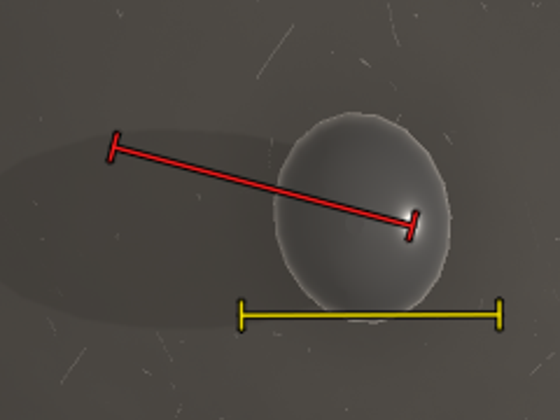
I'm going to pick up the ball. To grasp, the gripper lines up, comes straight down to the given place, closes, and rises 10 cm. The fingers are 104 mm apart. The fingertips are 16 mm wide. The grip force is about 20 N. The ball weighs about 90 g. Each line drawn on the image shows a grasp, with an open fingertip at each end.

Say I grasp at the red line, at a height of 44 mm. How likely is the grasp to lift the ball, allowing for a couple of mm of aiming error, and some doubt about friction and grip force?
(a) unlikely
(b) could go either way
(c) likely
a
